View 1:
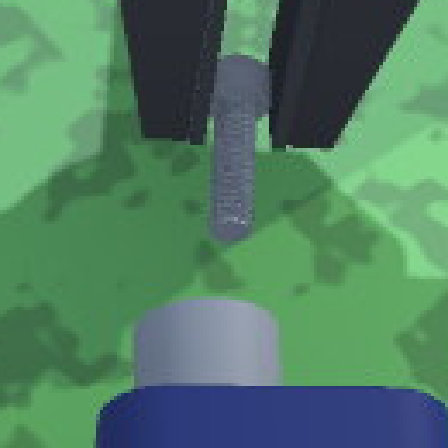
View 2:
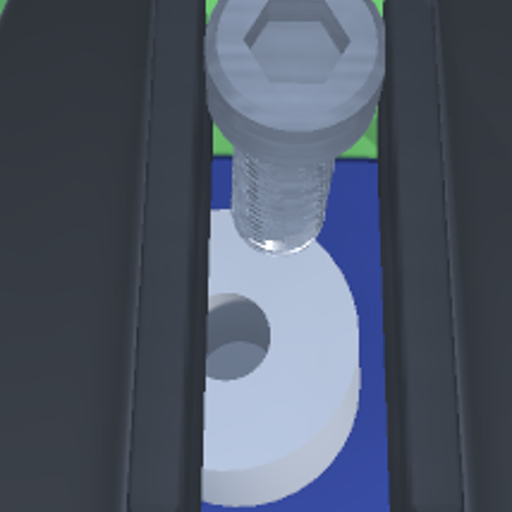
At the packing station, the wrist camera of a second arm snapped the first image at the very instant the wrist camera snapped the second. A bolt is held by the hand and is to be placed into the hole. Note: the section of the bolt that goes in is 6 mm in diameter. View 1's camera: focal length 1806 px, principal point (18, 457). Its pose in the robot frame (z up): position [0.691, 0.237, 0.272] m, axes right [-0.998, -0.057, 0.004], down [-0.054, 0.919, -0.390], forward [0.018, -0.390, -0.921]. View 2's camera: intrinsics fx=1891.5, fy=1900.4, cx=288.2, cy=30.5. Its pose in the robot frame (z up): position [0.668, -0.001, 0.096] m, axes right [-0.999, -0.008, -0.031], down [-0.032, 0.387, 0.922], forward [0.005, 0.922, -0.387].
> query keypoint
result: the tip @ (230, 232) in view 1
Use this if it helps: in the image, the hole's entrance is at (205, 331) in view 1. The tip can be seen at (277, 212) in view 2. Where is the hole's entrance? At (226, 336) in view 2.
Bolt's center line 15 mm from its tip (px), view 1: (234, 139)
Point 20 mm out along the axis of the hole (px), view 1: (200, 197)
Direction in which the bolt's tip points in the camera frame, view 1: [-0.09, 0.90, -0.42]
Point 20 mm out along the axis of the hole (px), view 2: (204, 256)
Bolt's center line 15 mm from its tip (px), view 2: (287, 124)
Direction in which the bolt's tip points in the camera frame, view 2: [-0.04, 0.41, 0.91]
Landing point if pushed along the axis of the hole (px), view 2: (288, 284)
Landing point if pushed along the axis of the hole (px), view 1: (234, 345)
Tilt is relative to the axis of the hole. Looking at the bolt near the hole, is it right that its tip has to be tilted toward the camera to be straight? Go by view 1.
No
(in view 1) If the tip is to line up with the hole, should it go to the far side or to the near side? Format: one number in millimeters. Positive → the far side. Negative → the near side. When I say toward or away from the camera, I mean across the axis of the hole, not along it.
-4.3
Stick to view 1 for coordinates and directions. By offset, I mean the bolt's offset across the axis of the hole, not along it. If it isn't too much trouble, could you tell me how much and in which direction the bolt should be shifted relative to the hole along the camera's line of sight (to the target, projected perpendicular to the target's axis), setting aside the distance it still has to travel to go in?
4.3 mm toward the camera
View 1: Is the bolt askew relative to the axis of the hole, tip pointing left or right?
Left
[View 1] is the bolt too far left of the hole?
no
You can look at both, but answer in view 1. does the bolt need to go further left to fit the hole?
yes
